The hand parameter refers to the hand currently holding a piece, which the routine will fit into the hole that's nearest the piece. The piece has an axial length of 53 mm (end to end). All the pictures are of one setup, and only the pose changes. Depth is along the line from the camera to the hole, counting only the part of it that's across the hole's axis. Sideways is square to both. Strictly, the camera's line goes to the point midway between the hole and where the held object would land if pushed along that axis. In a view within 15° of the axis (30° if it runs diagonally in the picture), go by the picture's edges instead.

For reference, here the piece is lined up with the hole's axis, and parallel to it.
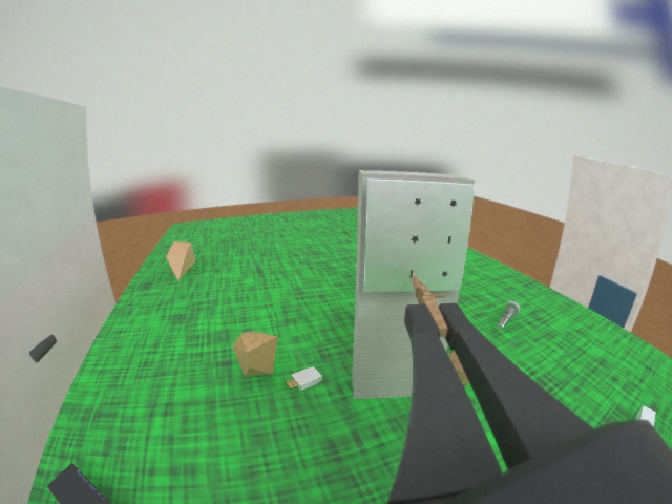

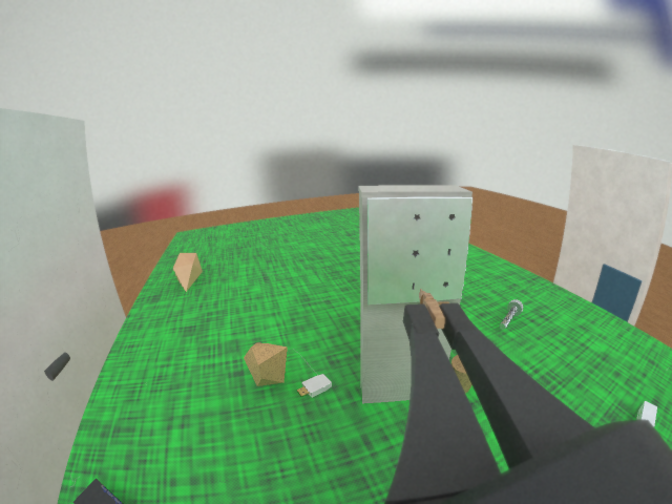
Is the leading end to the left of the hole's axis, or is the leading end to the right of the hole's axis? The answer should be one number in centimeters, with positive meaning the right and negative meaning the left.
+0.21
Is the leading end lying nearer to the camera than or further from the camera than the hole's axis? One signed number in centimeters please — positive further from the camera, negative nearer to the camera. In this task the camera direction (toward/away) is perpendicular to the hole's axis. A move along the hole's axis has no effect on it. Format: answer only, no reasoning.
+0.17
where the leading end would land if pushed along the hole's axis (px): (417, 286)
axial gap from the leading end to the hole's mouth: 0.65 cm

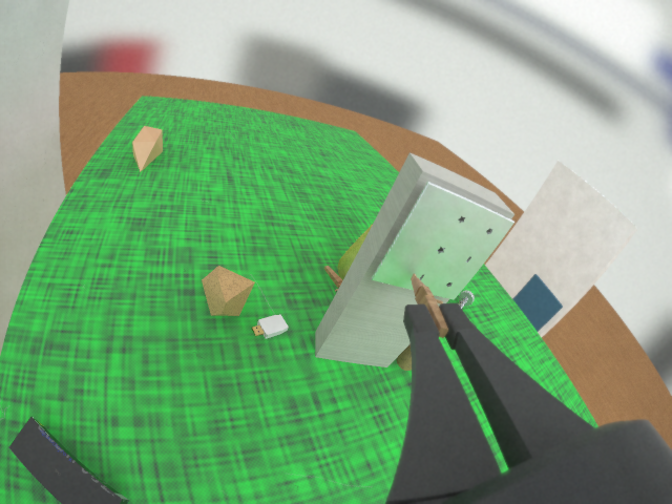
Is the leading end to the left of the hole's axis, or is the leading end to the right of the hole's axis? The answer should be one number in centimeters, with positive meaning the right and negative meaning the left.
-0.46
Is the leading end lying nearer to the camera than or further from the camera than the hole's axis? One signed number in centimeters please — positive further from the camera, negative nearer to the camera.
-0.39
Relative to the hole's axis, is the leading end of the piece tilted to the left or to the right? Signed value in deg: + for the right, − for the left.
-5.5
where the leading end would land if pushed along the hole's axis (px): (412, 275)
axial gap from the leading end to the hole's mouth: 0.07 cm

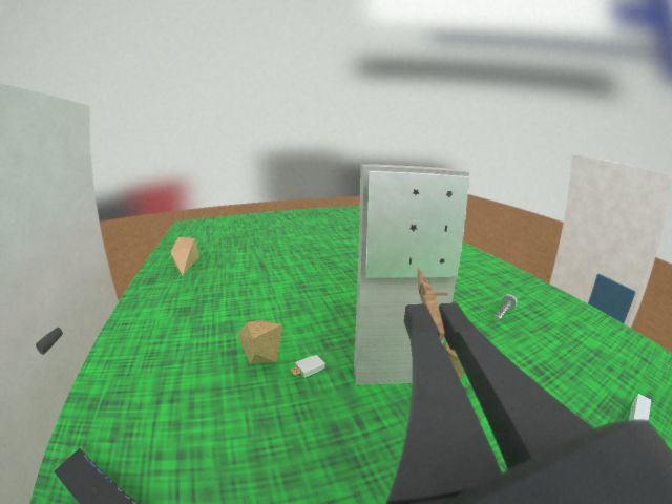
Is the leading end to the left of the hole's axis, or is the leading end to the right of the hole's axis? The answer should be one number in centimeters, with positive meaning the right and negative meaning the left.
+0.07
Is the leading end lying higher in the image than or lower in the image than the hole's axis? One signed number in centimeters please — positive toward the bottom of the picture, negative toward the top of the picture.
-0.10
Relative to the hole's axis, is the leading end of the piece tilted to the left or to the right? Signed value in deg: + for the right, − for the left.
+3.9
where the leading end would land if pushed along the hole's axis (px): (411, 259)
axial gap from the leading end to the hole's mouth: 1.49 cm
